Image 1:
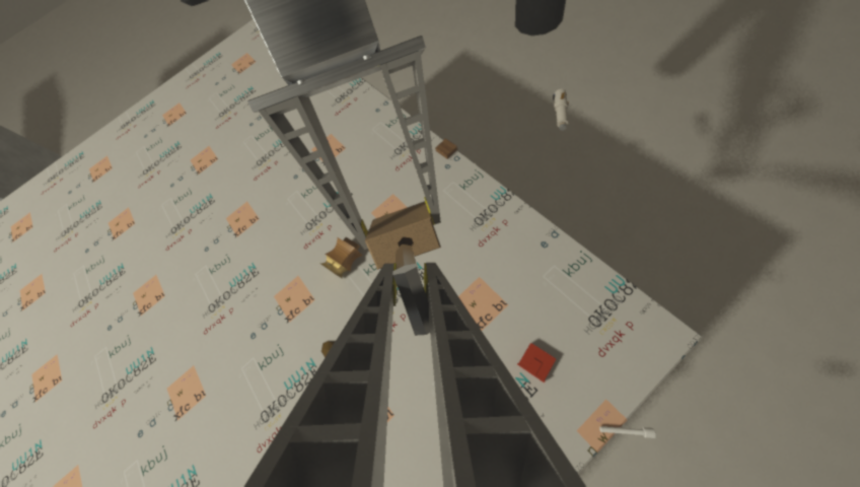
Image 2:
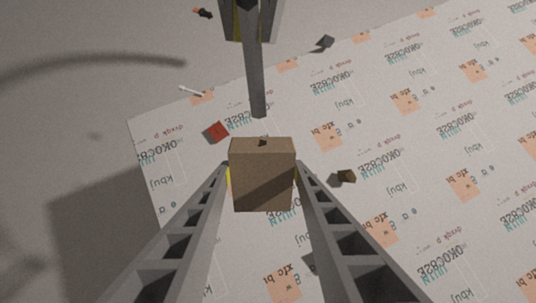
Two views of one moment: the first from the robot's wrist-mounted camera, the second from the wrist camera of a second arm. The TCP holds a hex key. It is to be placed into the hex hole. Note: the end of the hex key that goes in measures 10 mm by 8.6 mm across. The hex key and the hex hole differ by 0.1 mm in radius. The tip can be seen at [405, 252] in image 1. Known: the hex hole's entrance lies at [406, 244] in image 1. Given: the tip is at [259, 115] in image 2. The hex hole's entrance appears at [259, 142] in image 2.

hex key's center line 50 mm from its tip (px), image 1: [408, 278]
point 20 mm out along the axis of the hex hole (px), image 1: [406, 256]
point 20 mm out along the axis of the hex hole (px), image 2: [259, 112]
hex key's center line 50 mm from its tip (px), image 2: [248, 9]
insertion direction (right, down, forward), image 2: [0.00, 0.86, 0.52]
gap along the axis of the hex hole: 19 mm
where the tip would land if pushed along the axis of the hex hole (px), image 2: [259, 144]
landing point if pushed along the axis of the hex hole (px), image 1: [404, 241]

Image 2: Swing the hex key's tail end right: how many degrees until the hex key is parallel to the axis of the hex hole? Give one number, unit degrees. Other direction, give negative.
4

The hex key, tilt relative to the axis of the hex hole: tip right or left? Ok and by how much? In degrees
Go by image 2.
right, 4°

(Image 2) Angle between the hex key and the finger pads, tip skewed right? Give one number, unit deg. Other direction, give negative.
2

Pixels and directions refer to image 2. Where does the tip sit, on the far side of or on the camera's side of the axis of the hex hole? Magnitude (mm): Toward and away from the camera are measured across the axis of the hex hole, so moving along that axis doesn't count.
camera's side, 2 mm

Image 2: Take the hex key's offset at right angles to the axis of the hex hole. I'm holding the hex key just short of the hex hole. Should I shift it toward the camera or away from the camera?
I should shift it away from the camera.

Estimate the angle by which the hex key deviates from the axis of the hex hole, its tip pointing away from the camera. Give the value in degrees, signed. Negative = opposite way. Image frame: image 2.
8

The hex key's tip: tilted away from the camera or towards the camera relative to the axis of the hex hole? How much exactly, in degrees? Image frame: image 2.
away, 8°
